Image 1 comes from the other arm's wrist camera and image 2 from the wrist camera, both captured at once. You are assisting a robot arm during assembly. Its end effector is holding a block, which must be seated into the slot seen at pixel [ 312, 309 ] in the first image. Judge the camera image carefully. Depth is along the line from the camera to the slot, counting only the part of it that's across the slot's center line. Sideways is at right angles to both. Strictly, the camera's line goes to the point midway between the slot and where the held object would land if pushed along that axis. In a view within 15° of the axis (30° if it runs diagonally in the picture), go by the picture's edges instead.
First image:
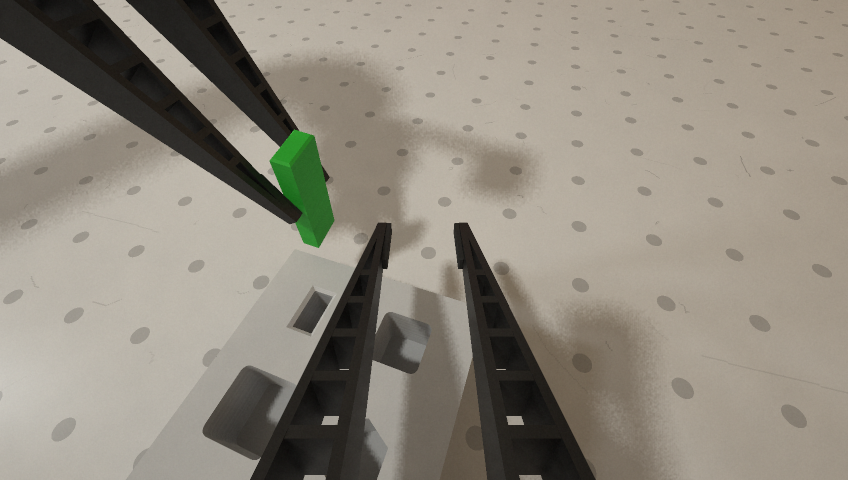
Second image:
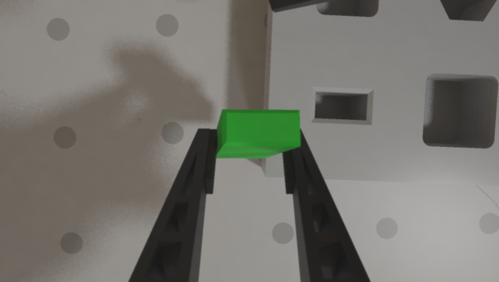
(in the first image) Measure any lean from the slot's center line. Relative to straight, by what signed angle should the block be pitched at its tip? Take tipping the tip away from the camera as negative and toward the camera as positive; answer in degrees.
+9°

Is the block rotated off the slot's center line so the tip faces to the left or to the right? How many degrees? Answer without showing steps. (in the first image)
left, 2°

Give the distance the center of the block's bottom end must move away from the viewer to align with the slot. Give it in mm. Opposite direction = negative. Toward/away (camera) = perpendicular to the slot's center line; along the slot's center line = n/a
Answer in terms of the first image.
-32

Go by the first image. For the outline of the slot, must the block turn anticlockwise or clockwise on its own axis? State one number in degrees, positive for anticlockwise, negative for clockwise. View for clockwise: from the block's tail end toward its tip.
-3
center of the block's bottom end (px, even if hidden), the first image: x=319, y=232
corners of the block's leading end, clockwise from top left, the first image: x=321, y=218, x=332, y=222, x=318, y=247, x=306, y=243
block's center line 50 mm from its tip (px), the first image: x=295, y=157
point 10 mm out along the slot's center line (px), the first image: x=305, y=298
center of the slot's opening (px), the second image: x=342, y=105
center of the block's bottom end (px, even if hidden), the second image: x=240, y=146
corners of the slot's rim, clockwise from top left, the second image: x=316, y=91, x=369, y=93, x=367, y=120, x=315, y=118
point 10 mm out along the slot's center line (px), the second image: x=349, y=105
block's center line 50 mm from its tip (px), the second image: x=258, y=130
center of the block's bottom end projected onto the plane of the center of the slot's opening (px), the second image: x=240, y=145
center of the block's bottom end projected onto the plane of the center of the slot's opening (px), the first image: x=323, y=240
